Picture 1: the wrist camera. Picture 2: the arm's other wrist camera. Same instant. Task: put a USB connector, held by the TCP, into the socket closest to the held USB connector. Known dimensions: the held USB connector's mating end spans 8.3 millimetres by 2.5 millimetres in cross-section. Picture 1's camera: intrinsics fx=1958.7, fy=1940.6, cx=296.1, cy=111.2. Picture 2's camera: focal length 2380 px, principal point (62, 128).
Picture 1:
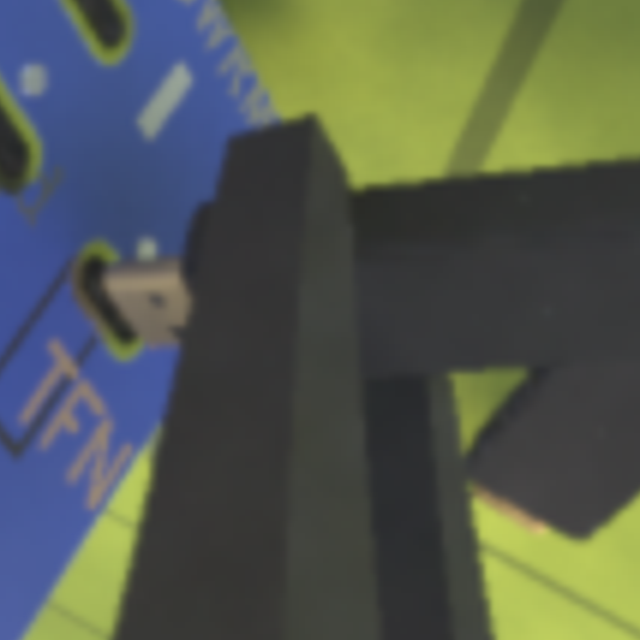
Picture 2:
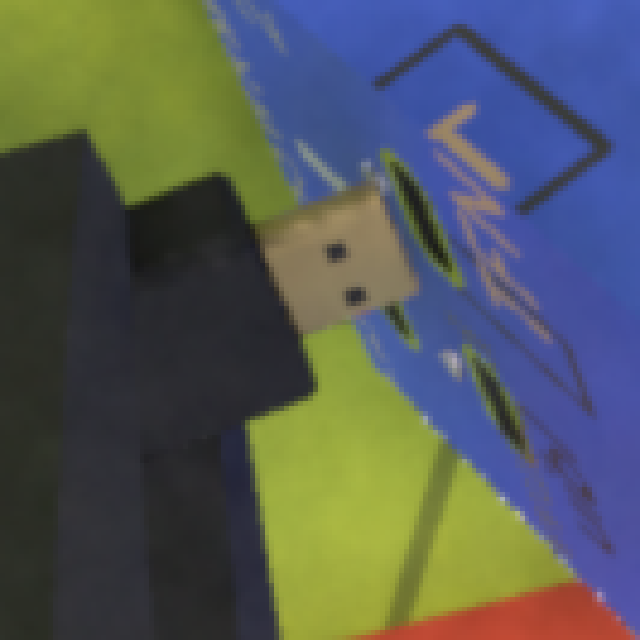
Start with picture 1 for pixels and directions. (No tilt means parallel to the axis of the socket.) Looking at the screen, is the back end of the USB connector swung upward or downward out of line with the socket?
upward
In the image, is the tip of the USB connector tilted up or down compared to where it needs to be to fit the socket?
down
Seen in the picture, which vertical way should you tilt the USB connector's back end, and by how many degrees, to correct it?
Down, 16°
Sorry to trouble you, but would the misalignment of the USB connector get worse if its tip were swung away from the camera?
No
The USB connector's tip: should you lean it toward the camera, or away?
away
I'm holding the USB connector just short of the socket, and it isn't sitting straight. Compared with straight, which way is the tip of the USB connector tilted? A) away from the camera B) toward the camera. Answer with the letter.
B
